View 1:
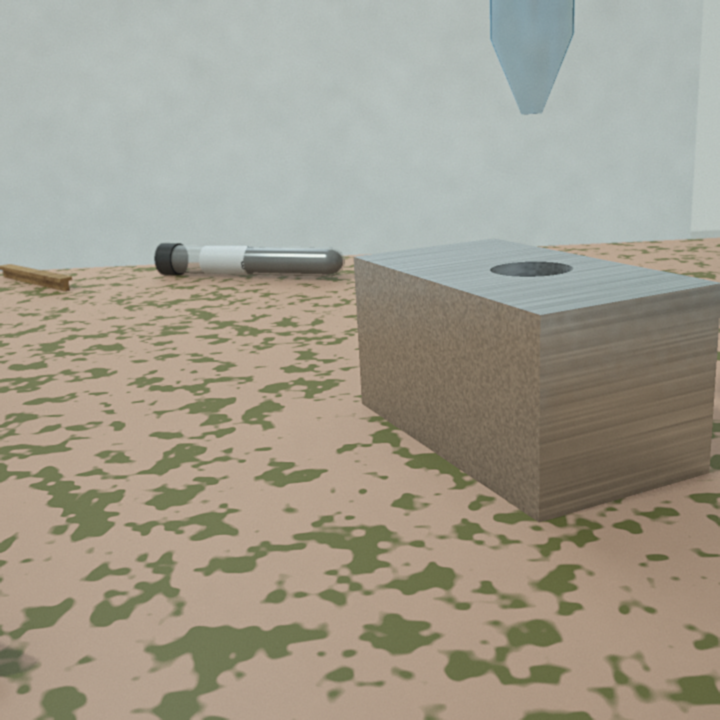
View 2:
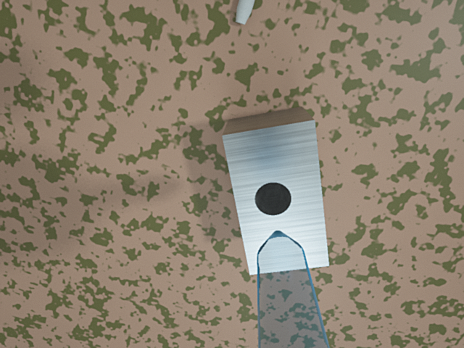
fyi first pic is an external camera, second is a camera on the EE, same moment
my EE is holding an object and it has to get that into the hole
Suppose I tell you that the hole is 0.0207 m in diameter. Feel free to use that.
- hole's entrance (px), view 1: (531, 268)
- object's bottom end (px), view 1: (531, 113)
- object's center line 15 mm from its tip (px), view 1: (531, 47)
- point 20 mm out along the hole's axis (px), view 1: (531, 188)
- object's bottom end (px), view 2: (277, 234)
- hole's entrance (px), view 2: (273, 199)
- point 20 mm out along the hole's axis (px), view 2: (275, 216)
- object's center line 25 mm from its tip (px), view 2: (282, 269)
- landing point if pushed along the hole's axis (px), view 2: (273, 199)
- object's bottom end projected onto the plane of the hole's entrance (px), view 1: (531, 268)
